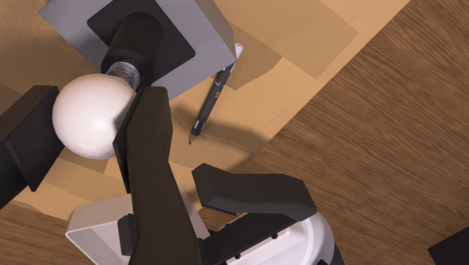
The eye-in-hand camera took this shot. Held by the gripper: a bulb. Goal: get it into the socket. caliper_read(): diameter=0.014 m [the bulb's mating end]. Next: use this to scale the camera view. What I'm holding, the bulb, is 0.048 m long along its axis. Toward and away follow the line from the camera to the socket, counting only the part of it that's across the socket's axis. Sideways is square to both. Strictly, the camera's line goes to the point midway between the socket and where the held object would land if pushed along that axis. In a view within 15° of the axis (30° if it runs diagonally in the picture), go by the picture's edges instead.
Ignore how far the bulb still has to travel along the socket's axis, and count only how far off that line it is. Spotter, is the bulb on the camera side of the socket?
Yes

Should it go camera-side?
No.

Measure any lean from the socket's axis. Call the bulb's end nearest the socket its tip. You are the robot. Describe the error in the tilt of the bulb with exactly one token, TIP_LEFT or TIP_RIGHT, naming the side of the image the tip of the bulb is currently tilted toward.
TIP_RIGHT
